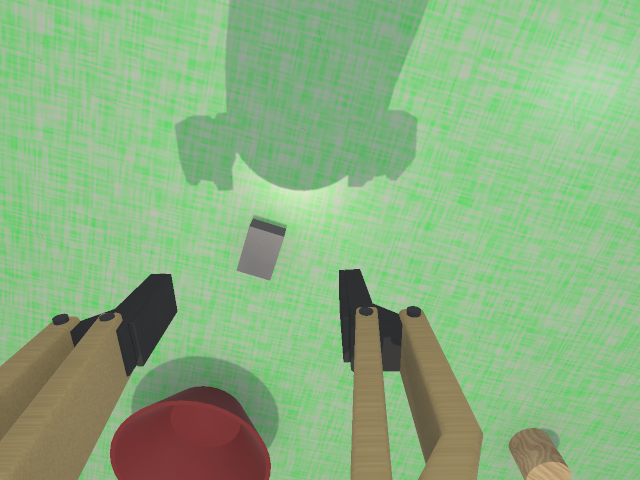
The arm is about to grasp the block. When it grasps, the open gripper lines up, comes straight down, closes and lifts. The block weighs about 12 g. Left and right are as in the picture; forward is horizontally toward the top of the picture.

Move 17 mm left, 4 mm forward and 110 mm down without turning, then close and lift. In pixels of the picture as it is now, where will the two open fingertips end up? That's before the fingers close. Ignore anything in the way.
(203, 207) and (306, 204)

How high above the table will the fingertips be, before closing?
8 mm

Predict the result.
The fingers miss it, and close on air.

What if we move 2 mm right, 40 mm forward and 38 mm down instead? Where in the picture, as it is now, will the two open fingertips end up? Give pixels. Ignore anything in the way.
(194, 177) and (341, 173)

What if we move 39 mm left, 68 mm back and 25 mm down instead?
(132, 384) and (260, 381)

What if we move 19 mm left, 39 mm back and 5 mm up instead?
(138, 377) and (294, 374)

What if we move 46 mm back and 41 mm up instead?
(153, 459) and (341, 455)
